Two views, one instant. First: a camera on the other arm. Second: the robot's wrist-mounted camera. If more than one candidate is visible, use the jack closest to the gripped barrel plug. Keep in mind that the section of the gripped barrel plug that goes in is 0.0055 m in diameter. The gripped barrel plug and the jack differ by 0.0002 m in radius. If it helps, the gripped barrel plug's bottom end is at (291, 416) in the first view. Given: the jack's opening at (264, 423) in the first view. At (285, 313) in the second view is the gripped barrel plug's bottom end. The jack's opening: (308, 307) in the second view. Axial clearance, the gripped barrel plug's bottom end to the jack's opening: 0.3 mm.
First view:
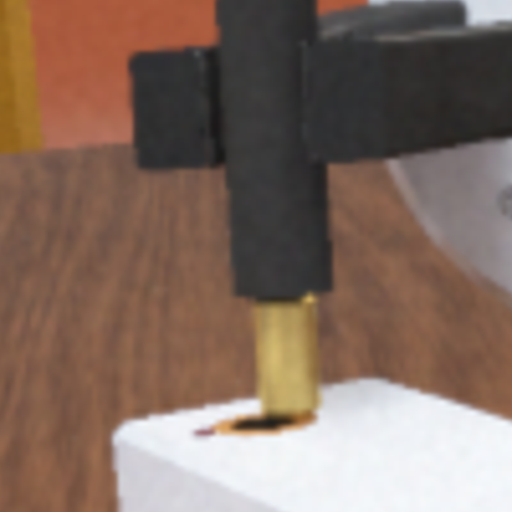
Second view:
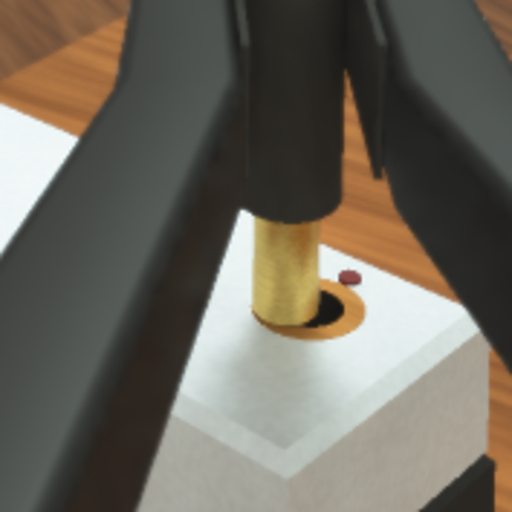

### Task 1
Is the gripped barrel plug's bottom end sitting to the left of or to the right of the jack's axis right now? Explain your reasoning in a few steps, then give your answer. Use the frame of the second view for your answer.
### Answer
Leading end at (285, 313), jack at (308, 307)
Gap along the axis ≈ 0.3 mm
Pushed straight in, it lands at (285, 316)
Its miss has a component of 23.3 px to the left
Scale that way ≈ 12.16 px/mm
Offset = 23.3 / 12.16 = 1.9 mm
=> left

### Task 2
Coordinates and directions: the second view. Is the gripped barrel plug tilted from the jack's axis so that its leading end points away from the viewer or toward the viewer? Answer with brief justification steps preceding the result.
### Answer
If it were straight, the gripped barrel plug would be seen about 59° from end-on
It's seen about 55° from end-on
Its top leans 59 - 55 = 4° toward the viewer, so its leading end points away from the viewer
=> away

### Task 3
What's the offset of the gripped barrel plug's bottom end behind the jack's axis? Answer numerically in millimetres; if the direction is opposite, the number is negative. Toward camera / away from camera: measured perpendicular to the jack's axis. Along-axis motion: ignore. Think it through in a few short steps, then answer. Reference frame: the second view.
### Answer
The second view: leading end at (285, 313), jack at (308, 307)
The first view: leading end at (291, 416), jack at (264, 423)
Let g be the gap along the axis, d the offset away from the second view's camera, and s the offset to the right in the second view
s ≈ -1.9 mm
In the second view it looks -0.5 mm out along the axis: 0.86 g + 0.51 d = -0.5
In the first view it looks 0.4 mm out along the axis: 0.98 g - 0.19 d + 0.1 s = 0.4
Solving: g = 0.3 mm, d = -1.5 mm
=> -1.5

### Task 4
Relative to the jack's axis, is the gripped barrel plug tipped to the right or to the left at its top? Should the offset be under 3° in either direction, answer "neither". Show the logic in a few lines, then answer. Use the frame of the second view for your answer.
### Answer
Leading end at (285, 313)
20 mm back along its center line: (289, 90)
If it were straight, that would be at (286, 81)
The difference has a component of 3.0 px to the right
At about 12.5 px/mm, that's 3.0 / 12.5 = 0.2 mm
Its top leans asin(0.2 / 20) = 1° that way, so its leading end points to the left
=> neither
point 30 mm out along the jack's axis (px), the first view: (233, 83)
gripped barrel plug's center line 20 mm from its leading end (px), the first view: (277, 189)
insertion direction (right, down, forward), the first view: [0.10, 0.98, 0.19]
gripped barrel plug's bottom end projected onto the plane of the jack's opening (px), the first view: (291, 420)
